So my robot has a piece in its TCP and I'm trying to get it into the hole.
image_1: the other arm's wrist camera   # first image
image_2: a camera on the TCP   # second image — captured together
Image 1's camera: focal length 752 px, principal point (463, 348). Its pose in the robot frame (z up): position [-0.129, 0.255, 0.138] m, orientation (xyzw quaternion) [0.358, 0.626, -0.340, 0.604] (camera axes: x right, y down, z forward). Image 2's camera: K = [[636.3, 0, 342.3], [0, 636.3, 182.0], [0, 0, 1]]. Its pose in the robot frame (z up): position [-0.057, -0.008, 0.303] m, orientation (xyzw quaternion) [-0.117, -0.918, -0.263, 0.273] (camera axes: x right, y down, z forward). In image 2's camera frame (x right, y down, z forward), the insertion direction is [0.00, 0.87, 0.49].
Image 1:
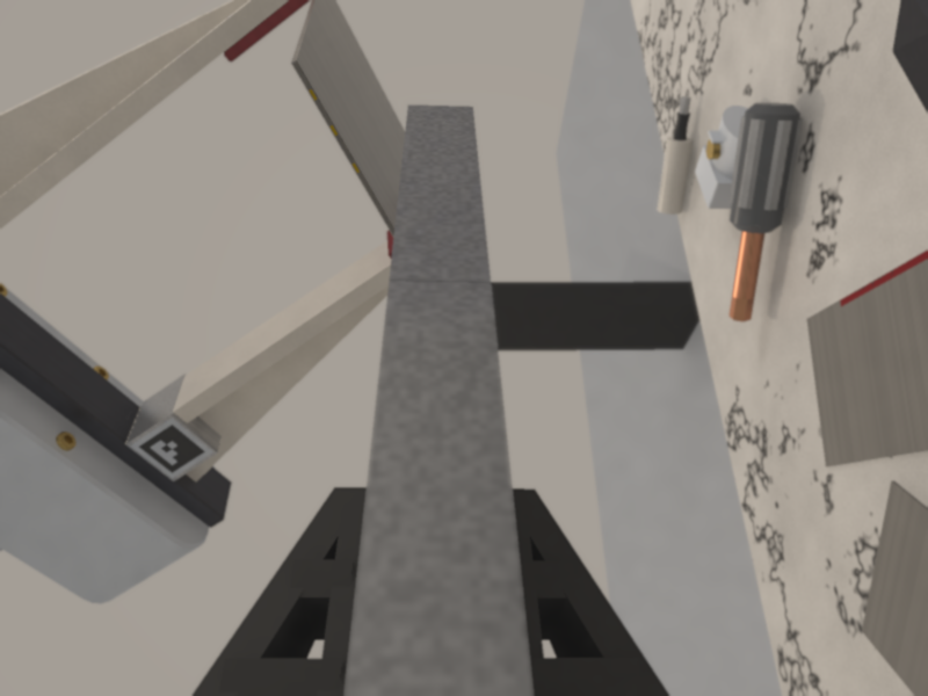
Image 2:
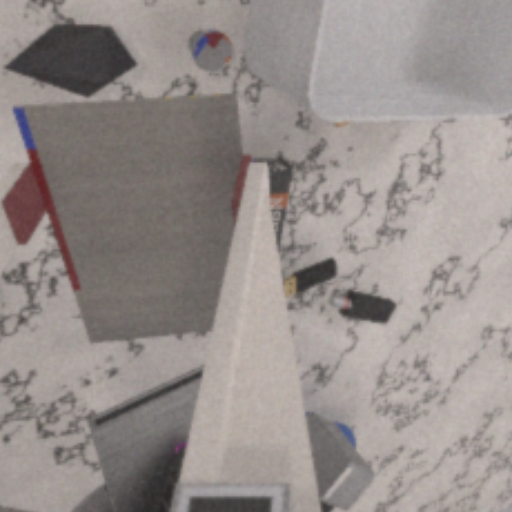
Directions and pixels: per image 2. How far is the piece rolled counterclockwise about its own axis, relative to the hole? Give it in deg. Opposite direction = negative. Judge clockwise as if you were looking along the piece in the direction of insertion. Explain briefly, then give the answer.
Across its tip, its midline runs from (95, 342) to (255, 326)
Matched to the hole, that would run from (98, 371) to (246, 301)
So it's rolled about 27° clockwise
Answer: -27
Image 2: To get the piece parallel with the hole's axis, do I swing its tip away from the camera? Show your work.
If it were straight, the piece would be seen about 49° from end-on
It's seen about 43° from end-on
Its rear end leans 49 - 43 = 6° toward the camera, so its tip points away from the camera
Answer: no
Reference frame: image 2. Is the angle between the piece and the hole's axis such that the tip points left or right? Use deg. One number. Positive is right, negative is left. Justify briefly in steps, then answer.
Tip at (176, 334)
50 mm back along its center line: (151, 213)
If it were straight, that would be at (154, 203)
The difference has a component of 4.9 px left
At about 3.68 px/mm, that's 4.9 / 3.68 = 1.3 mm
Its rear end leans asin(1.3 / 50) = 1° that way, so its tip points right
Answer: 1
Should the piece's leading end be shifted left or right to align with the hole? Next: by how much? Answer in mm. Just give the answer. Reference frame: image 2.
3.5 mm left
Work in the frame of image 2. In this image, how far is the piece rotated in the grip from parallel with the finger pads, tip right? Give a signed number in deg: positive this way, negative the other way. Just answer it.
0
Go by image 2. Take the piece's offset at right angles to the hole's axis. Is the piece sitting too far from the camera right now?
No
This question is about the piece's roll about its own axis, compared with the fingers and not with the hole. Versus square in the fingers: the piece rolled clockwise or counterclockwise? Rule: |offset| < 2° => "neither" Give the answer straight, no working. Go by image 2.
counterclockwise
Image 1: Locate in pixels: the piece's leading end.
(387, 221)
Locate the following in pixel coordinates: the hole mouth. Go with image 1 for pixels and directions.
(436, 338)
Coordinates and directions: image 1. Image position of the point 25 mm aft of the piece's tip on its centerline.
(383, 166)
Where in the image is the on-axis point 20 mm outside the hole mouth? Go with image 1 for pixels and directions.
(437, 260)
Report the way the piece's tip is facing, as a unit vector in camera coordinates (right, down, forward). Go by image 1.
[0.11, 0.55, -0.83]
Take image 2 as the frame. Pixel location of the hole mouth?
(174, 384)
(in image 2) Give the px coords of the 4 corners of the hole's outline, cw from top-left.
(94, 419), (243, 349), (246, 354), (96, 424)
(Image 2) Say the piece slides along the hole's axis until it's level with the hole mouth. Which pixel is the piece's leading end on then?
(187, 397)
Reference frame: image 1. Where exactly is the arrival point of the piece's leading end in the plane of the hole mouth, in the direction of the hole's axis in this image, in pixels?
(373, 327)
